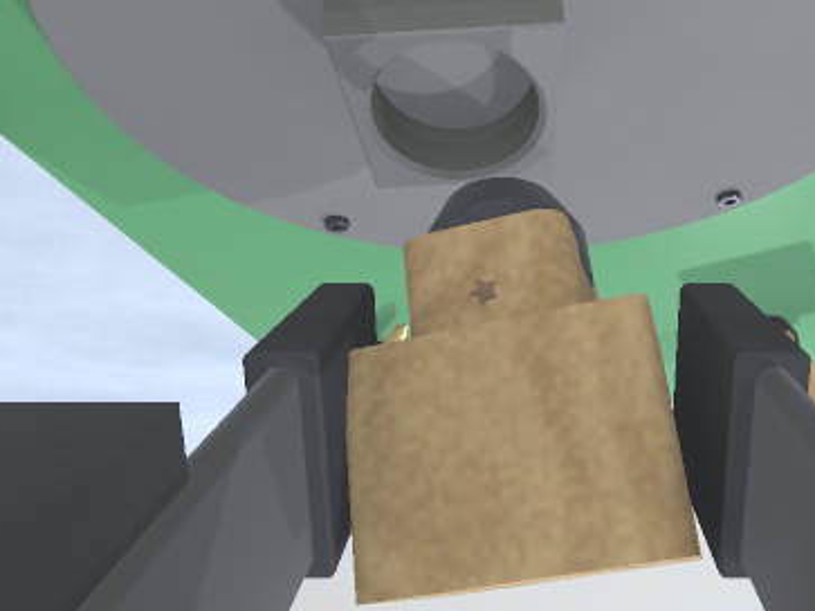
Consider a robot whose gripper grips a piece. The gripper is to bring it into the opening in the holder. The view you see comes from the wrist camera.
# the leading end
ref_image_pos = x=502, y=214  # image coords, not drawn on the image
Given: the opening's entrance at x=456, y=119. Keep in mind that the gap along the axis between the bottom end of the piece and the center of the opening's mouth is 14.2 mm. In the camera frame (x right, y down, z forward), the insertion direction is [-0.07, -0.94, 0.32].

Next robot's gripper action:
Tilt the piece's back end 4° left, pivoting on its leading end. Twist it 13° clockwise, as seen from its back end. Shift the piece 5.9 mm left and 3.8 mm toward the camera. Then slide it straight in.

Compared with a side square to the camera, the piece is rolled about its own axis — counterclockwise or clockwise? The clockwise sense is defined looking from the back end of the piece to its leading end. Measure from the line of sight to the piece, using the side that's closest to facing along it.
Counterclockwise

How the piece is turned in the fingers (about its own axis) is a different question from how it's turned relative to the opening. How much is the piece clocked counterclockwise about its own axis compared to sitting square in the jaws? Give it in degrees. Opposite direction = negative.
13
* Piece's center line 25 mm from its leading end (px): x=524, y=376
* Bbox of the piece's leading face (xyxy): [443, 177, 559, 246]
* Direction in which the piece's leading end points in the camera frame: [-0.13, -0.94, 0.32]
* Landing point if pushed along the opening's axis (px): x=496, y=131
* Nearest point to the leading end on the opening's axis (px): x=460, y=205
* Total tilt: 4°
